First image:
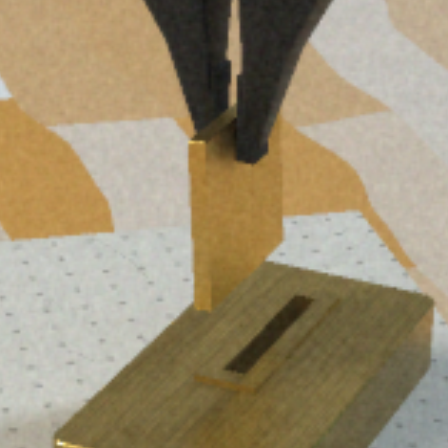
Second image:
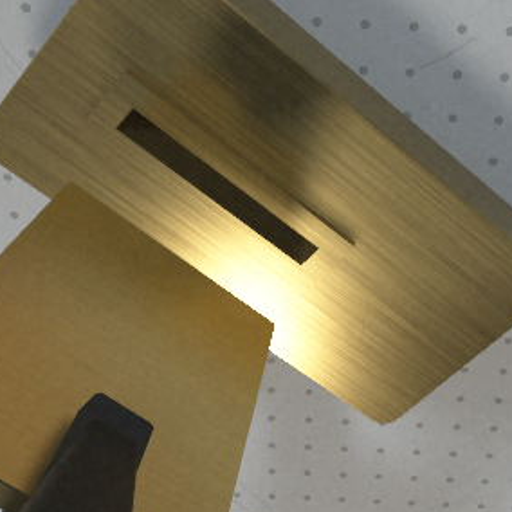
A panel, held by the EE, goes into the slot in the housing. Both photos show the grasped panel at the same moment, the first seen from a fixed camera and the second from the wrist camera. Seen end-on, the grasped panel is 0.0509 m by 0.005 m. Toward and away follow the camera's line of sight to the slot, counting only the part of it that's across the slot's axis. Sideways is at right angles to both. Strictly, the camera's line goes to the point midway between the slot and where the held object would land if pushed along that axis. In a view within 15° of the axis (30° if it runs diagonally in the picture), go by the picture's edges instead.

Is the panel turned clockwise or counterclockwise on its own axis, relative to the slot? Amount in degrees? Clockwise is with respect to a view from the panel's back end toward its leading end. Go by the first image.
0 degrees

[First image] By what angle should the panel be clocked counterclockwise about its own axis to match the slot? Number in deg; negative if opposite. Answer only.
0

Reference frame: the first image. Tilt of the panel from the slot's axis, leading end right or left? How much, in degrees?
Right, 3 degrees

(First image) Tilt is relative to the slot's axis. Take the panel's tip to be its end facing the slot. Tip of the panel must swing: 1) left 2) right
1

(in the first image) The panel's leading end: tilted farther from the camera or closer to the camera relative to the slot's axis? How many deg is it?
Closer, 1 degree

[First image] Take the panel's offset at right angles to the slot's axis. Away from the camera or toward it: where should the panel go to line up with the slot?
Toward it

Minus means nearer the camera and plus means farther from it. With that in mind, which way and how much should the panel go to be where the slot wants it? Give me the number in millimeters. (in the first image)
-4.2 mm

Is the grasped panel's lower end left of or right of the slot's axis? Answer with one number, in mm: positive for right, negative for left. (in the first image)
-9.2
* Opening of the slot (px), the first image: (271, 333)
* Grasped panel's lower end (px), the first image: (240, 274)
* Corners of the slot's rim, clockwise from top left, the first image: (295, 294), (316, 298), (244, 374), (223, 369)
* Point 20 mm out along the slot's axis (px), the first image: (273, 269)
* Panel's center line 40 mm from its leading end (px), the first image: (236, 142)
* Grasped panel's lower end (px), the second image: (170, 262)
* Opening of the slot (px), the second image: (221, 190)
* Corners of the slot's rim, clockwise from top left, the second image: (132, 107), (319, 248), (301, 265), (115, 128)
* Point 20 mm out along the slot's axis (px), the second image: (196, 243)
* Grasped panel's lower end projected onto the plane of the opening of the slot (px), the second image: (193, 218)
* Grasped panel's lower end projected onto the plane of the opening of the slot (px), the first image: (239, 325)

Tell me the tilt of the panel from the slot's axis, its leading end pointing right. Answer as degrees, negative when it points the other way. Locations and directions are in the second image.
1
